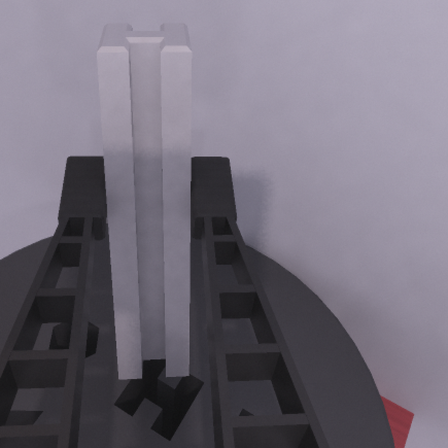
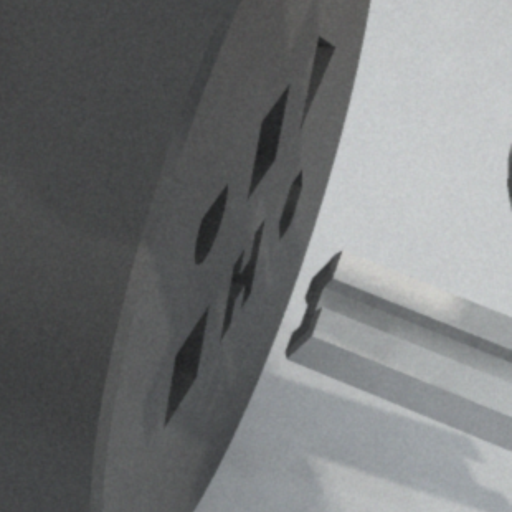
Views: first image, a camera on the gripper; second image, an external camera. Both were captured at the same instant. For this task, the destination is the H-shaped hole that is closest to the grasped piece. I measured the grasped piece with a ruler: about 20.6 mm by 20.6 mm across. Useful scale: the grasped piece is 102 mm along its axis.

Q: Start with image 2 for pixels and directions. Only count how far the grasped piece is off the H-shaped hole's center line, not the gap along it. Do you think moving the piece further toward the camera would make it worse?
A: No

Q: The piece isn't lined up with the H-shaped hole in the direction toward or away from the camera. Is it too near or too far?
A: Too far

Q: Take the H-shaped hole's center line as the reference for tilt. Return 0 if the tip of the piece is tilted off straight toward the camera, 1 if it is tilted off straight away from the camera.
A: 0

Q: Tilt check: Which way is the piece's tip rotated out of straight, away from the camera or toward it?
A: The tip is rotated 16° toward the camera.

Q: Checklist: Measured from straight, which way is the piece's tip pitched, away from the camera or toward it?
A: The tip is pitched 16° toward the camera.

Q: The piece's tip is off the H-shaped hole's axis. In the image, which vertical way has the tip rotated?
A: Up

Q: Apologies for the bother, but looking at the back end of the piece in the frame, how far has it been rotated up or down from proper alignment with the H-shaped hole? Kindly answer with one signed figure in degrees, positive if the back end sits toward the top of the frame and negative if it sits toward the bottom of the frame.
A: -5°
